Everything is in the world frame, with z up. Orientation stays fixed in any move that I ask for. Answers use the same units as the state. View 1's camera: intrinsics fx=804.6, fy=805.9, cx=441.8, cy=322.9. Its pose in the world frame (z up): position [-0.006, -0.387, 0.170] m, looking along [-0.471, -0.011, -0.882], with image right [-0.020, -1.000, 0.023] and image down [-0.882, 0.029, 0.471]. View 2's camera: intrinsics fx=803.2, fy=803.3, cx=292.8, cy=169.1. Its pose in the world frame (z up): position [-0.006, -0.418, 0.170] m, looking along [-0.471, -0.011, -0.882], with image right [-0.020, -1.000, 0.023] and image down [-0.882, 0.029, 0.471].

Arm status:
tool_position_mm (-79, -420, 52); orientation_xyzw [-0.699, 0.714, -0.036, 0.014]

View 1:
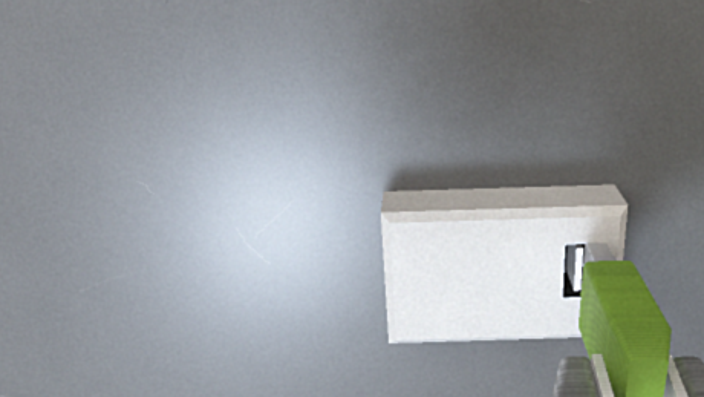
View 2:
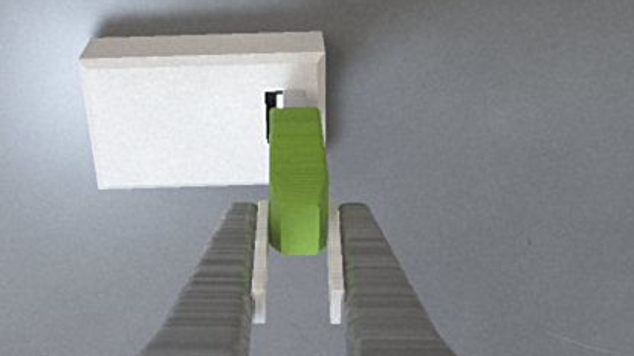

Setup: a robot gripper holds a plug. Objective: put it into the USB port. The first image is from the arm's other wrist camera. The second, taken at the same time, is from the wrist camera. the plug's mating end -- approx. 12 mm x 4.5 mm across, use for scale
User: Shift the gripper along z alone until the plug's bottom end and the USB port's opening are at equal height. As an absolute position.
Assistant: (-79, -420, 50)
